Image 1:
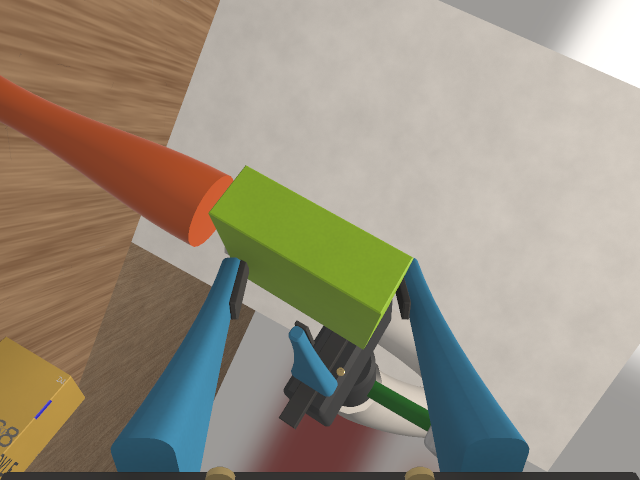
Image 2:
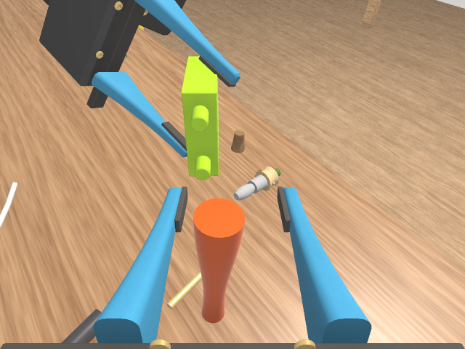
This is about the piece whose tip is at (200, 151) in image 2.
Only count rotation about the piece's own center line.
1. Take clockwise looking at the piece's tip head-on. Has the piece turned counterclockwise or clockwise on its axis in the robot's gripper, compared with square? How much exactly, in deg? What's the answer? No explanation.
32° counterclockwise
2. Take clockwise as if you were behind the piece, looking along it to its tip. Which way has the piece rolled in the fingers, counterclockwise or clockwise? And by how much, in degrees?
32° clockwise
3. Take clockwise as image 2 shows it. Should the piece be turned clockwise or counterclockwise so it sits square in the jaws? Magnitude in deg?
32° clockwise
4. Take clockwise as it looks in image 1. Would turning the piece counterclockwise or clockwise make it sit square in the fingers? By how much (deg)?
32° counterclockwise
